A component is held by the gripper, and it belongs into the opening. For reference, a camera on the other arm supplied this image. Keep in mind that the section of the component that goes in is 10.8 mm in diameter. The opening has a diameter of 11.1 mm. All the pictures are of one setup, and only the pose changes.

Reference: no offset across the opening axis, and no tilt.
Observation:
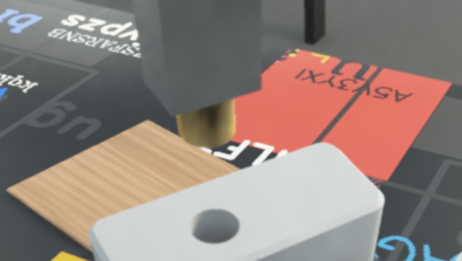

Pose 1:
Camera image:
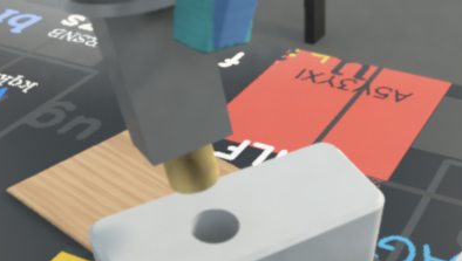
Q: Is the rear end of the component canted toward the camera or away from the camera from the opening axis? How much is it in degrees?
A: 10° away

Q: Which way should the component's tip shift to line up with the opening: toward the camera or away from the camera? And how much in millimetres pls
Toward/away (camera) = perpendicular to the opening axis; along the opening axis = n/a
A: 3.8 mm toward

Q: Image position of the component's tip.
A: (194, 180)

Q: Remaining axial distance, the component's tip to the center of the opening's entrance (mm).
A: 10.2 mm

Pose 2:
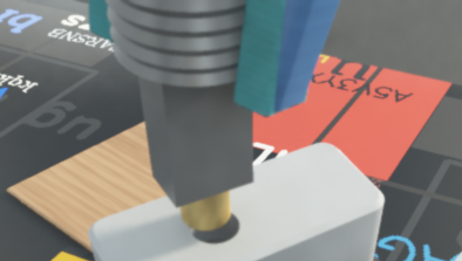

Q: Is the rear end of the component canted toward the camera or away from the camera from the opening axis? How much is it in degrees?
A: 3° away

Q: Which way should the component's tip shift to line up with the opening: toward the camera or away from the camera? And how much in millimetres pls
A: 1.4 mm toward

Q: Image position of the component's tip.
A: (205, 215)

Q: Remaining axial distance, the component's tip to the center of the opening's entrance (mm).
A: 2.2 mm

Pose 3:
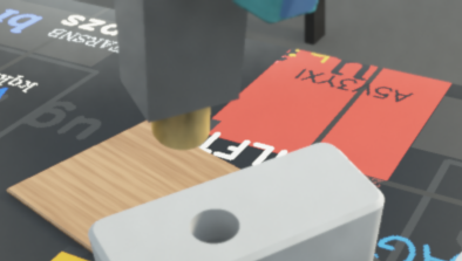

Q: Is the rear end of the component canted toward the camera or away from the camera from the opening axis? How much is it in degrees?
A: 6° toward

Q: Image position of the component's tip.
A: (180, 131)

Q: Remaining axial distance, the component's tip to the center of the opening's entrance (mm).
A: 25.5 mm

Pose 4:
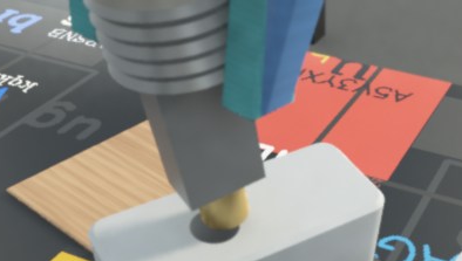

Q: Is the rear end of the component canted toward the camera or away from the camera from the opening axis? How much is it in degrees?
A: 2° away

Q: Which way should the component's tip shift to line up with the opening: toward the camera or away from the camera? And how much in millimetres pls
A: 2.7 mm toward

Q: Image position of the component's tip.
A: (225, 213)

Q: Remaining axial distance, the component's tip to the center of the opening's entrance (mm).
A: 0.9 mm

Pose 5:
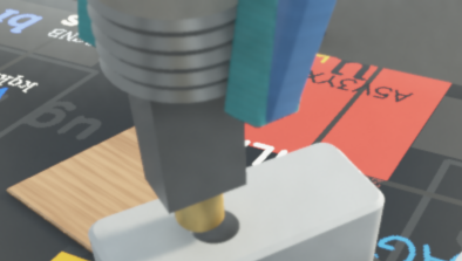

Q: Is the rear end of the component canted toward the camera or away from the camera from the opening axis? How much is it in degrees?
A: 2° toward

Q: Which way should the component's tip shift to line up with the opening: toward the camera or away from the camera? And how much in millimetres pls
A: 1.3 mm toward

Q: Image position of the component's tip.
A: (200, 215)

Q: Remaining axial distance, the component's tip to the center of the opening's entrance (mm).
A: 2.4 mm

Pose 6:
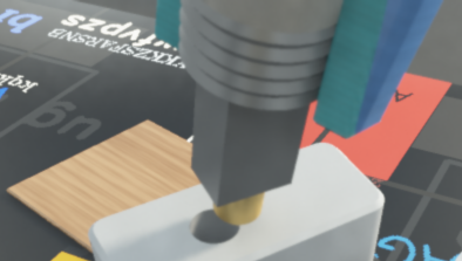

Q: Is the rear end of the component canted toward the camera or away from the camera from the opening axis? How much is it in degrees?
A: 6° toward

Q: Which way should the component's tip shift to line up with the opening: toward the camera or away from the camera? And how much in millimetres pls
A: 1.6 mm toward

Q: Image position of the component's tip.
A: (237, 207)

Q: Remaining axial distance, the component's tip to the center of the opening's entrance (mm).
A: 4.0 mm

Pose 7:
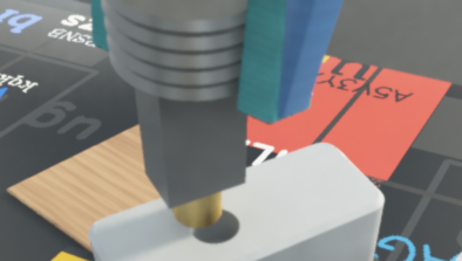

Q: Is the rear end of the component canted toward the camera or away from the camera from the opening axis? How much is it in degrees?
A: 2° toward

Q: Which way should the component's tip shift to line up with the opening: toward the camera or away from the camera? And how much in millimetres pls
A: 3.8 mm toward

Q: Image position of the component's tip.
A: (197, 211)

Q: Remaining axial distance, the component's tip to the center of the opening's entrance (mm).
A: 1.2 mm
